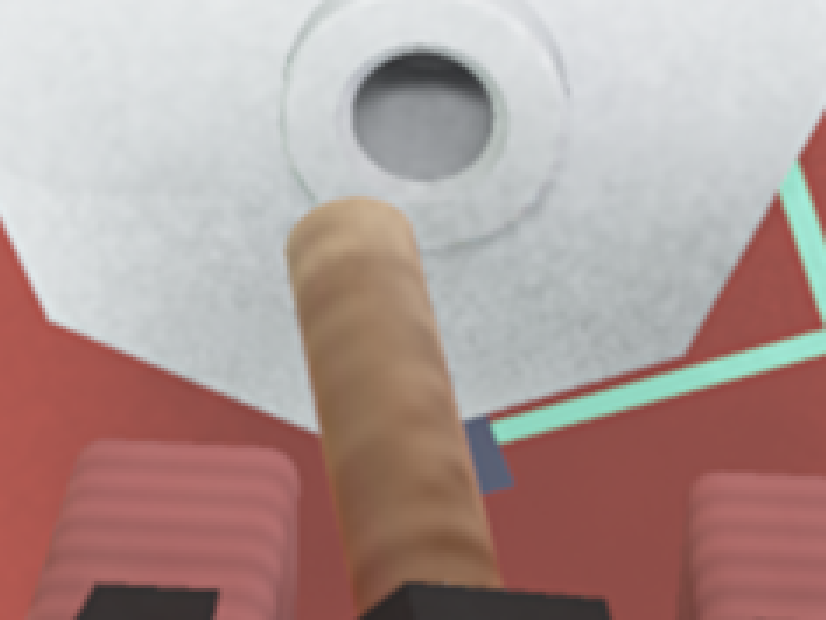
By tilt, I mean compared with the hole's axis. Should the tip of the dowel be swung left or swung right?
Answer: It should be swung right.

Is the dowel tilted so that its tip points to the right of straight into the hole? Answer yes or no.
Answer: no

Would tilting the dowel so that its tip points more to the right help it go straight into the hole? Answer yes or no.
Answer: yes

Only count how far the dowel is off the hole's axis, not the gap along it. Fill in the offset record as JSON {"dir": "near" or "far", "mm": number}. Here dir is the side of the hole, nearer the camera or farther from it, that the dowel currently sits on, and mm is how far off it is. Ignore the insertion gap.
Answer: {"dir": "far", "mm": 4.0}

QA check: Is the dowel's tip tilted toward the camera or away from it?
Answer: The tip is tilted 14° toward the camera.

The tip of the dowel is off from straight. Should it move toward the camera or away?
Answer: away

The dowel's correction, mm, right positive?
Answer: 3.0 mm

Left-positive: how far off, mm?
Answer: 3.0 mm

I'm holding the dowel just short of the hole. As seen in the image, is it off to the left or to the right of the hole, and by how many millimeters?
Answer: To the left, 3.0 mm
